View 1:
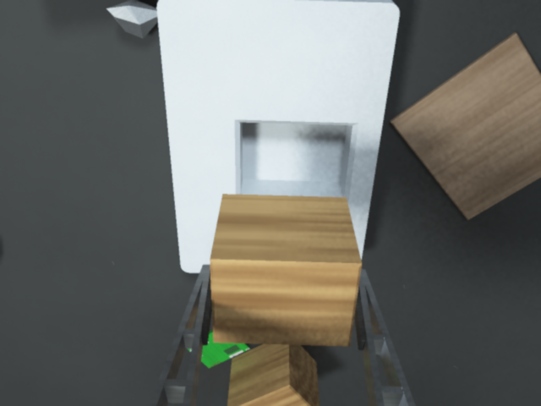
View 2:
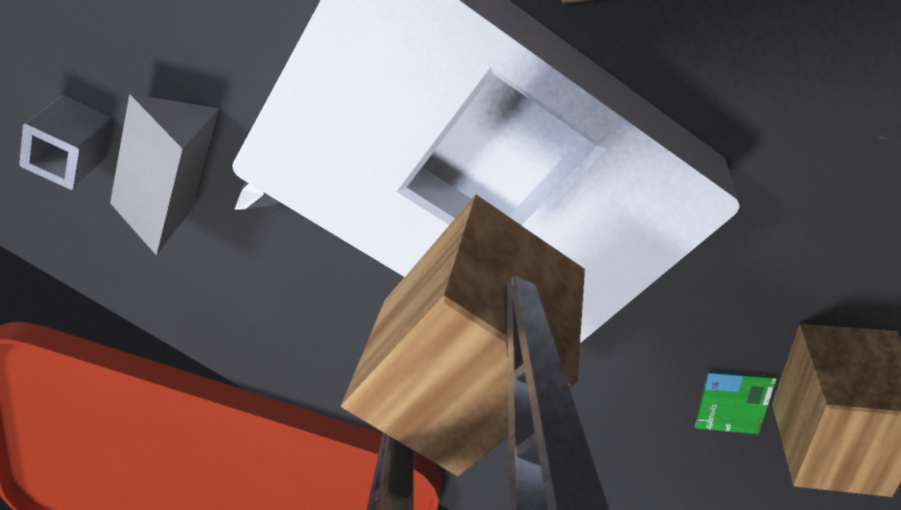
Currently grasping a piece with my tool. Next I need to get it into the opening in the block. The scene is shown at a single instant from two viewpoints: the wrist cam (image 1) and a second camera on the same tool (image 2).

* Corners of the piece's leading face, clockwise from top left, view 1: [225, 194], [343, 198], [335, 268], [226, 265]
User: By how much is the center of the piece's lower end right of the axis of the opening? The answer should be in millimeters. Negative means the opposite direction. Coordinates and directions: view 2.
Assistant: 1.3
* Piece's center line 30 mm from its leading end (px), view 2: [458, 368]
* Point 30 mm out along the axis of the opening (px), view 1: [295, 203]
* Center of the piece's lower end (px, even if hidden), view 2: [480, 283]
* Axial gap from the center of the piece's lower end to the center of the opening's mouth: 43.7 mm
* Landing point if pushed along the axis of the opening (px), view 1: [282, 172]
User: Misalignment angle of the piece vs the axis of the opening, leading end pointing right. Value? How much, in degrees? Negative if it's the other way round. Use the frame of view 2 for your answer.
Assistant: 2.3
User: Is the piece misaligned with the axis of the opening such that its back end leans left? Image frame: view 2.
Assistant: Yes
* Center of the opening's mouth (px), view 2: [496, 171]
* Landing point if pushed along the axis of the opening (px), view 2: [497, 189]
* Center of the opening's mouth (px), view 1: [294, 164]
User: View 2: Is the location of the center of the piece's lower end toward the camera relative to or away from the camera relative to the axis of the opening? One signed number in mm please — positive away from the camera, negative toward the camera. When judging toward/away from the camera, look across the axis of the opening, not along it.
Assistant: 6.1
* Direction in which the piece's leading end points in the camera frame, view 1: [0.01, -0.50, 0.86]
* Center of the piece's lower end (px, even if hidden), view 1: [282, 233]
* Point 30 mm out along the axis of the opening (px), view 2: [484, 230]
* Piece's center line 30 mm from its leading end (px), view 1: [283, 287]
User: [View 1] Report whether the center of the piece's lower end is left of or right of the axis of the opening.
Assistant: Left
